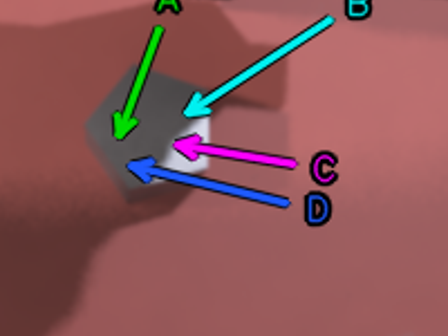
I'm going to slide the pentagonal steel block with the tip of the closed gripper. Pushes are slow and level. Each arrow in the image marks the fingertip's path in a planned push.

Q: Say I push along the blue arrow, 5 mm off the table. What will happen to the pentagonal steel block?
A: It slides, and turns clockwise by about 65° (seen from above).
